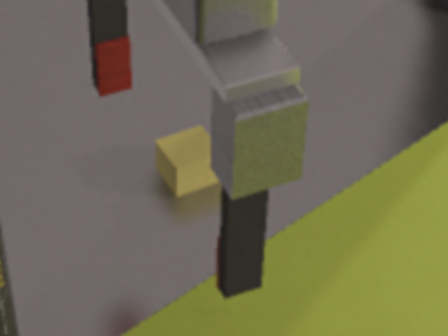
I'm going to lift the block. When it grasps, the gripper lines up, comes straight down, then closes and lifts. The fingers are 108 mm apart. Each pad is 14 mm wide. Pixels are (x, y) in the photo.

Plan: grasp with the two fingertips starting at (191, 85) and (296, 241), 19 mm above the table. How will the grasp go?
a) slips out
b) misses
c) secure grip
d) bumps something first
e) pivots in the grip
b
